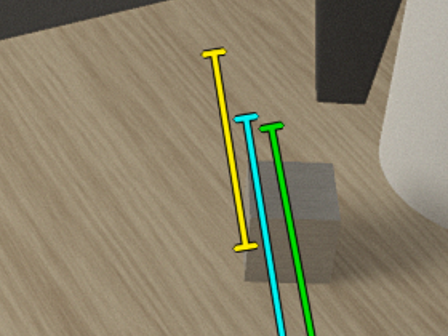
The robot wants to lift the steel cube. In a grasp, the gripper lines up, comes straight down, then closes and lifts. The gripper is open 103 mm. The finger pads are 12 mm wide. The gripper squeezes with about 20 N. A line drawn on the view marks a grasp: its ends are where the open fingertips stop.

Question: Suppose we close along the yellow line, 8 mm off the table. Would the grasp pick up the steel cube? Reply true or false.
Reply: false
